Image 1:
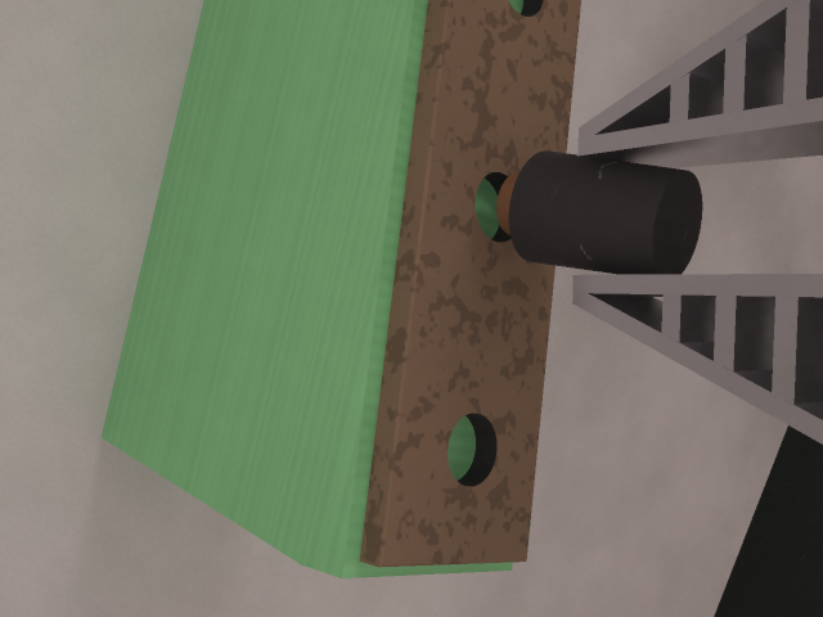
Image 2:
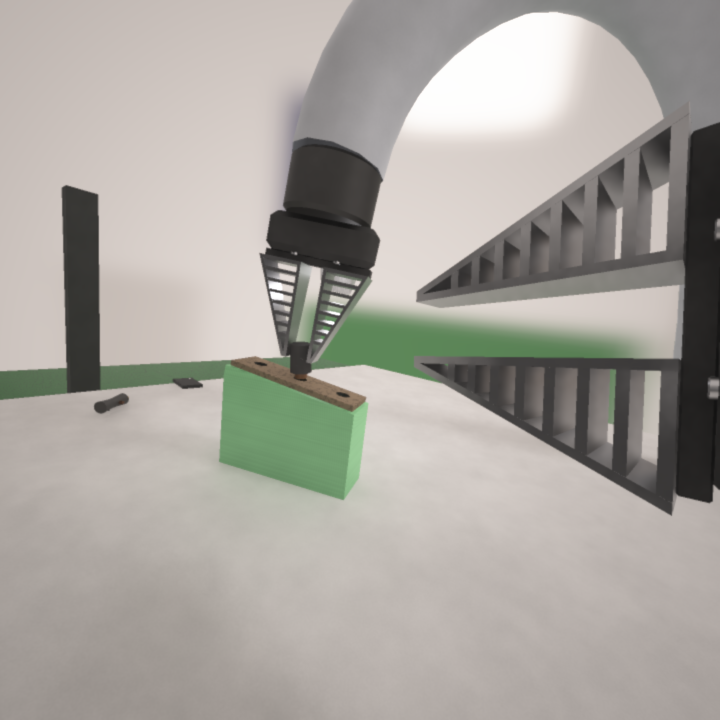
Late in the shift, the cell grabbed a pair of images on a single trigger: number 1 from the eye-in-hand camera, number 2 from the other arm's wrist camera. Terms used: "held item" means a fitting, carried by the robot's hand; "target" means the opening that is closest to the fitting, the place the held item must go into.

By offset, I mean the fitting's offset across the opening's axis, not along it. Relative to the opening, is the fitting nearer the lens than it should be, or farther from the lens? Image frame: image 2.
Nearer
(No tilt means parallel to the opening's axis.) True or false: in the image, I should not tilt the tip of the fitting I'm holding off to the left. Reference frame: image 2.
False
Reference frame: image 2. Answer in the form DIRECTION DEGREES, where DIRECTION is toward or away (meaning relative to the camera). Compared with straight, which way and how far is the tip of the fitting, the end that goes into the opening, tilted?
away 3
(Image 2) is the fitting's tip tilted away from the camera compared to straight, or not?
yes
